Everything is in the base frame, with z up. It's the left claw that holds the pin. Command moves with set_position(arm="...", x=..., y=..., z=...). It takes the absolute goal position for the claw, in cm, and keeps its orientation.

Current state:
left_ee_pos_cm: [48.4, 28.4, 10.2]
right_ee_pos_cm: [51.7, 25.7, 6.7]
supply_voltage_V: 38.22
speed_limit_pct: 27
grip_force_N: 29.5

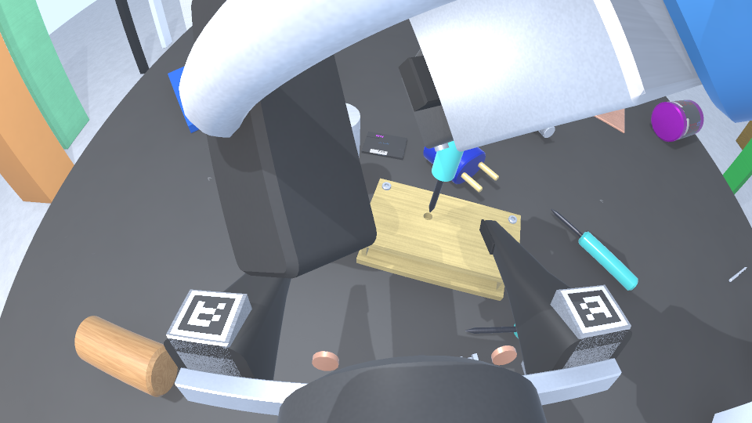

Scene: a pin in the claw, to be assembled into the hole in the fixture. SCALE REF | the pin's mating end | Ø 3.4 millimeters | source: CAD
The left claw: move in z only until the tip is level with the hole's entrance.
set_position(arm="left", x=48.4, y=28.4, z=9.6)
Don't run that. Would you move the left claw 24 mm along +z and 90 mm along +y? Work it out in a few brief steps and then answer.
Now at [48.4, 28.4, 10.2]
Move by [0.0, 9.0, 2.4]
x: 48.4 + 0.0 = 48.4
y: 28.4 + 9.0 = 37.4
z: 10.2 + 2.4 = 12.6
Final answer: set_position(arm="left", x=48.4, y=37.4, z=12.6)
